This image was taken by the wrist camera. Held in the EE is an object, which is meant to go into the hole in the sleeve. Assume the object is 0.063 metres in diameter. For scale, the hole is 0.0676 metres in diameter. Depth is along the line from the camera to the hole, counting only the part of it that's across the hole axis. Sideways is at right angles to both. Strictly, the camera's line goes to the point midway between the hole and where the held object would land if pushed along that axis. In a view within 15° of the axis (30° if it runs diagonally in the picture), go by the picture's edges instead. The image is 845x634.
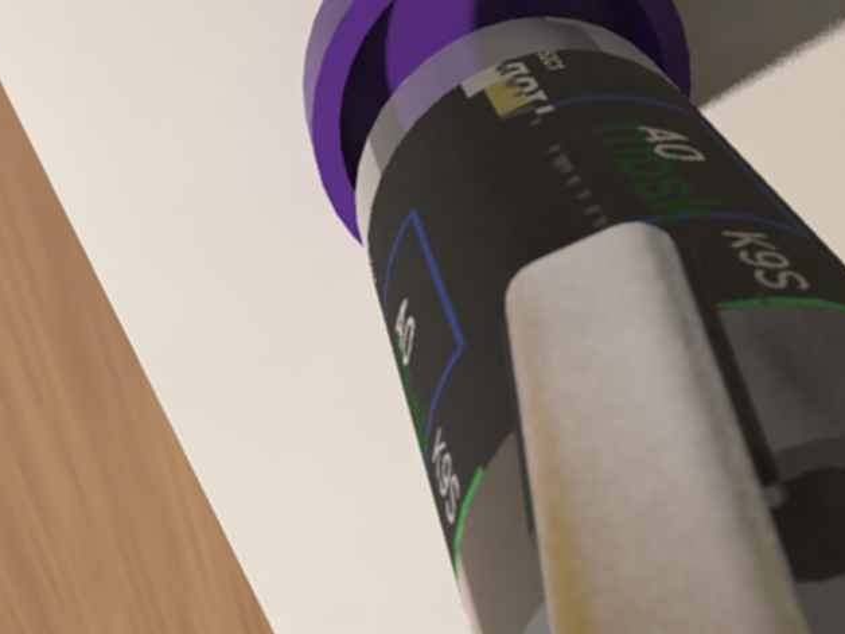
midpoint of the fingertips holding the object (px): (704, 511)
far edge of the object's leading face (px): (585, 299)
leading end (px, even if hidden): (520, 186)
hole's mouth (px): (504, 121)
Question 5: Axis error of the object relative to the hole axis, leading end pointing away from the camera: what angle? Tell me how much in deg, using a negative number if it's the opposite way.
0
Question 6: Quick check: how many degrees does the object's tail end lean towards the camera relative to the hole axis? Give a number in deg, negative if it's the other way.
0
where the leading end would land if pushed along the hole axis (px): (493, 136)
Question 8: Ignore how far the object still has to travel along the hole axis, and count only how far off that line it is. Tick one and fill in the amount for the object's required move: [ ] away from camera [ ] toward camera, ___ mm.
Toward camera, 1 mm
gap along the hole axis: 25 mm
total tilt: 0°
